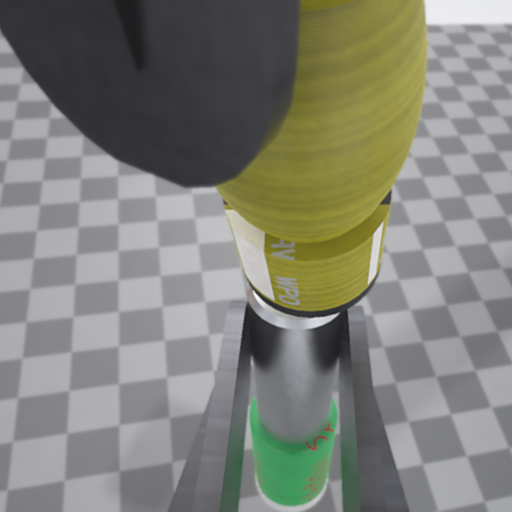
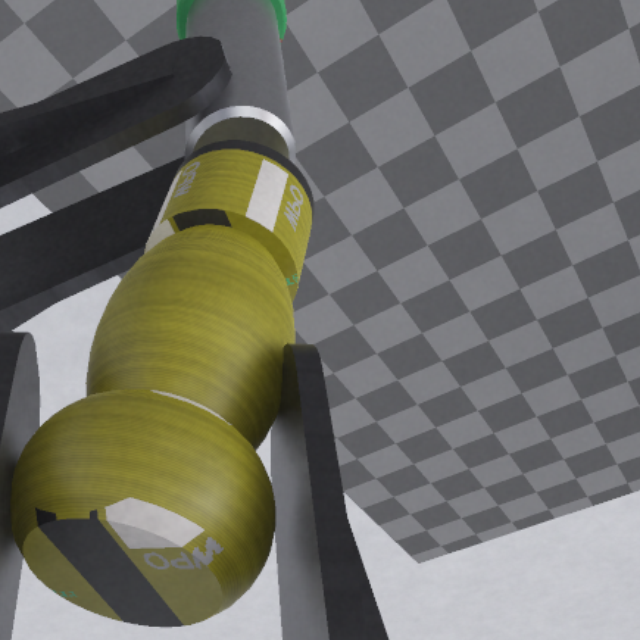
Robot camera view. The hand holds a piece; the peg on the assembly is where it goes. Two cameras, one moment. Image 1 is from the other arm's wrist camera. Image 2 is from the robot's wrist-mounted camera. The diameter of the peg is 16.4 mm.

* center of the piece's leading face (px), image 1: x=312, y=256
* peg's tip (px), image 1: x=297, y=284
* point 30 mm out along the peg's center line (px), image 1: x=302, y=111
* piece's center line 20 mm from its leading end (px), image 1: x=305, y=163
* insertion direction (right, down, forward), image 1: [-0.08, 0.58, 0.81]
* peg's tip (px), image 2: x=240, y=161
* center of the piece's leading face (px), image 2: x=242, y=203
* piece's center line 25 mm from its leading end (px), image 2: x=204, y=322
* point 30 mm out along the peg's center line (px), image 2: x=249, y=298
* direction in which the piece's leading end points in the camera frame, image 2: [0.20, -0.74, 0.64]
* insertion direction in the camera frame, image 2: [-0.03, -0.75, 0.66]
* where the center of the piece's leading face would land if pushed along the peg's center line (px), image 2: x=241, y=173
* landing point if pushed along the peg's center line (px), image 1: x=310, y=288

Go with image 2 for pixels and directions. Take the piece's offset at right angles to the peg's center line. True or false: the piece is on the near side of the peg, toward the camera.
False

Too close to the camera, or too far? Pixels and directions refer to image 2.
Too far.

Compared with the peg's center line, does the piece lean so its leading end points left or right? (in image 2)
right
